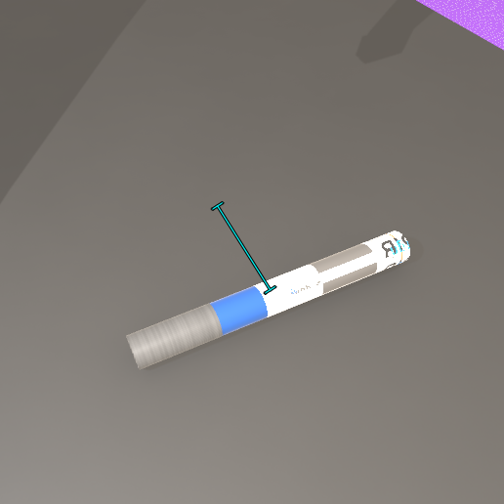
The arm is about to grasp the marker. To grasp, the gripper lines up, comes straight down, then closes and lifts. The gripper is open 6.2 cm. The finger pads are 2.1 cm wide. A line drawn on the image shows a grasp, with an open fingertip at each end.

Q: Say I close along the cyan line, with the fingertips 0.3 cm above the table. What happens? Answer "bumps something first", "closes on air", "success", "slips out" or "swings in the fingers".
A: bumps something first
